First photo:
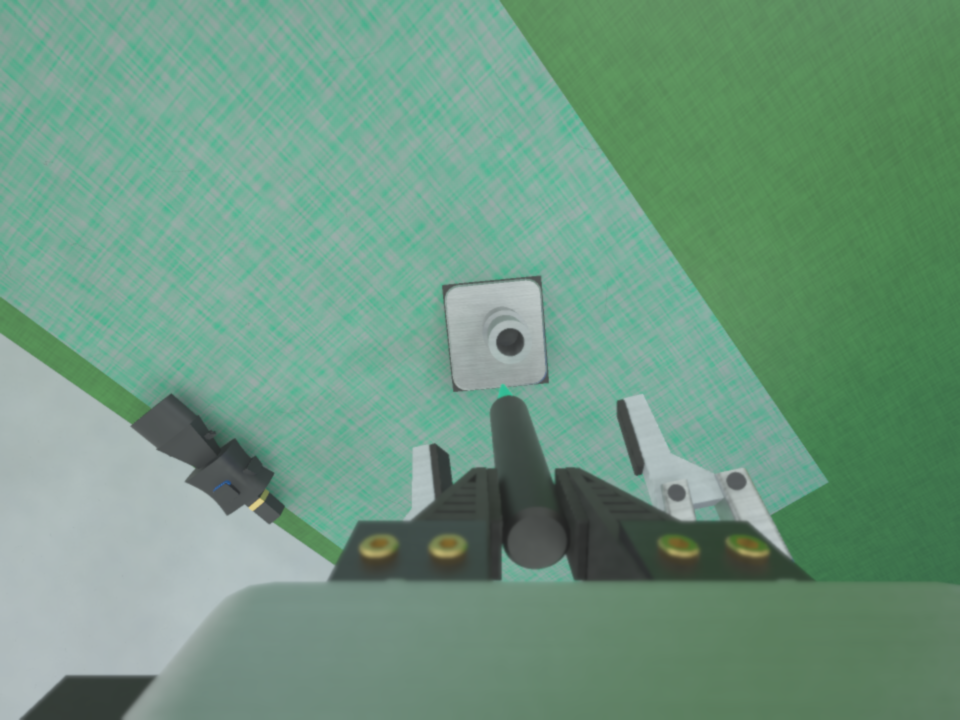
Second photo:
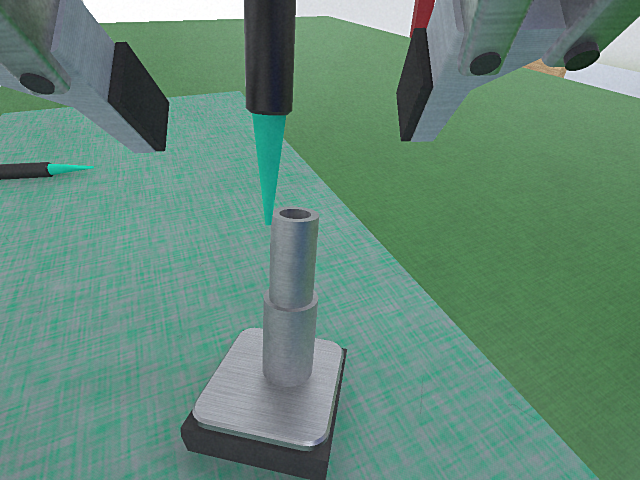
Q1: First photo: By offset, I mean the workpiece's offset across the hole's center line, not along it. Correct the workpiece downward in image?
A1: No

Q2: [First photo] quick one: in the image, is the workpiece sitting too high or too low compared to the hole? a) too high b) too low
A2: b

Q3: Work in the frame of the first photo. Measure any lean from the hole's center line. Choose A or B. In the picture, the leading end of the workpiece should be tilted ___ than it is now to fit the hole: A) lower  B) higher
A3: A

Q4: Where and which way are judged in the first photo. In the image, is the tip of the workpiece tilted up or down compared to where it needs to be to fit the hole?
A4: up

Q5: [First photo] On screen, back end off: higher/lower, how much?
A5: Lower, 3°

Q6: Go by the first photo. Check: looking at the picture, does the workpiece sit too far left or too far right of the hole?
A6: Too far left

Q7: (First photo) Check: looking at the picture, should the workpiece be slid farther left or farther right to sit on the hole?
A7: Farther right

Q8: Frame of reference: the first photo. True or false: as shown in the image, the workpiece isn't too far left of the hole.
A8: False
